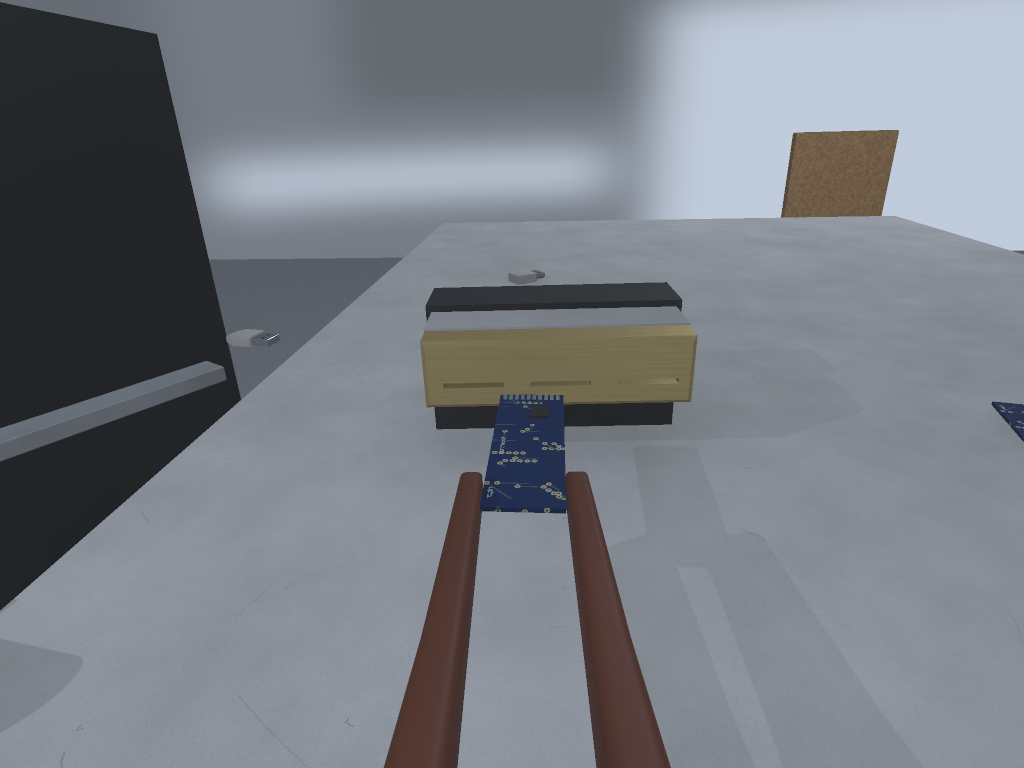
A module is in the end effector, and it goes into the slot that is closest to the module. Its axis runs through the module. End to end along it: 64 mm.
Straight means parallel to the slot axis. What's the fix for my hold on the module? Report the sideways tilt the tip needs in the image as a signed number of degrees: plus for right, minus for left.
-3°

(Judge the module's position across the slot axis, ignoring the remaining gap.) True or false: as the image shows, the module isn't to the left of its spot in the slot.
False

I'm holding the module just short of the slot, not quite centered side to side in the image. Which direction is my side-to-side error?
Leftward.

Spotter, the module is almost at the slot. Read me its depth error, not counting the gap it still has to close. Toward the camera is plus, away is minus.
+1.4 mm

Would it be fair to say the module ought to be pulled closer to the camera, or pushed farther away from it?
pushed

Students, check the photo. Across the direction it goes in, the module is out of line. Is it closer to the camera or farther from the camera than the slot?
Closer
